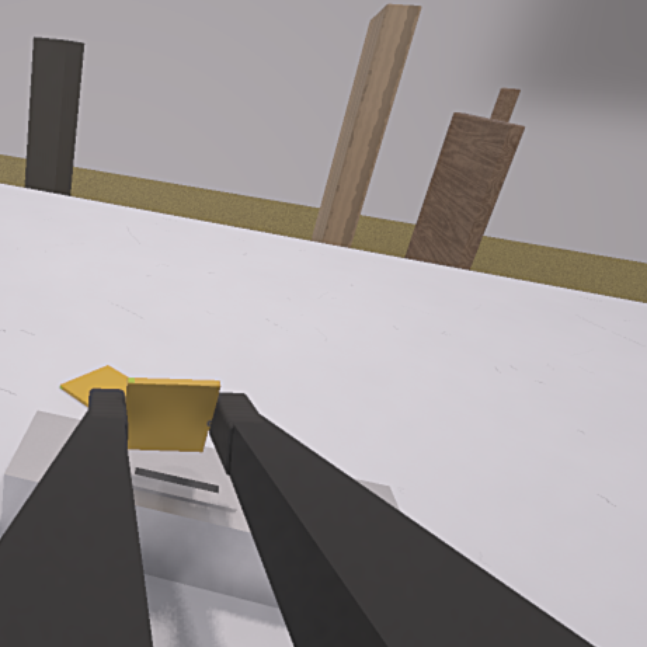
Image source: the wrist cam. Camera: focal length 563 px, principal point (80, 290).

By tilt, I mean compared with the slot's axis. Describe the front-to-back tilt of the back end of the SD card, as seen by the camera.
Leaning toward the camera
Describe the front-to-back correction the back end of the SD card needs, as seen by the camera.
Leaning away from the camera
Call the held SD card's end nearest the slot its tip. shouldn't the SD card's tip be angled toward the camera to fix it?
yes
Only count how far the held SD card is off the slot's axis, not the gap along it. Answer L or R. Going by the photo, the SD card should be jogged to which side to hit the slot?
R
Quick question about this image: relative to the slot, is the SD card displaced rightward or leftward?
It's displaced leftward.
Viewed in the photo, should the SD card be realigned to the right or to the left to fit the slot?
Right
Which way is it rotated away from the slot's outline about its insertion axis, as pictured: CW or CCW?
CCW
